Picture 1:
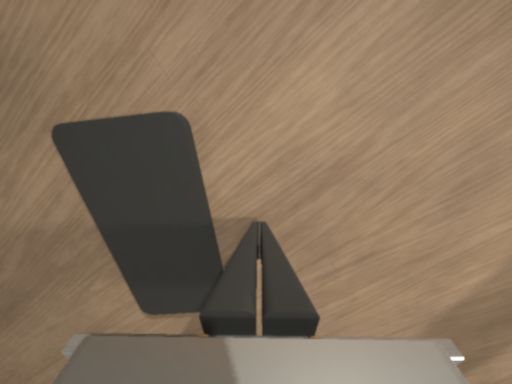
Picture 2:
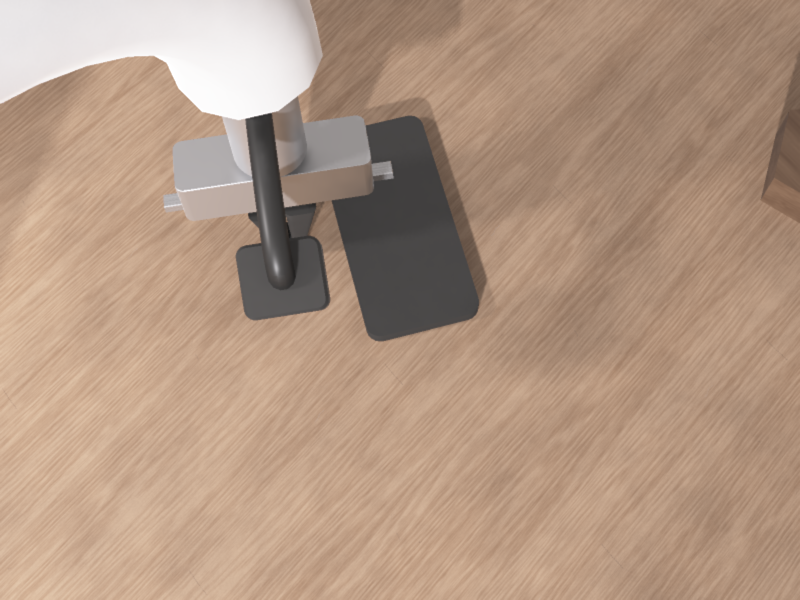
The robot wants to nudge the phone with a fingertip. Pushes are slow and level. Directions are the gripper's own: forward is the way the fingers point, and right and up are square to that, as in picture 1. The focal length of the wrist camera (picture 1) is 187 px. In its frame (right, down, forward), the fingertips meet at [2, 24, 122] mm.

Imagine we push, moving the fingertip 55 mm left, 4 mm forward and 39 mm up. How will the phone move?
It slides, and turns counterclockwise by about 20° (seen from above).

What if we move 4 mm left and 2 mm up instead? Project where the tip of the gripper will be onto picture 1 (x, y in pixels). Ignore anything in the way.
[253, 225]
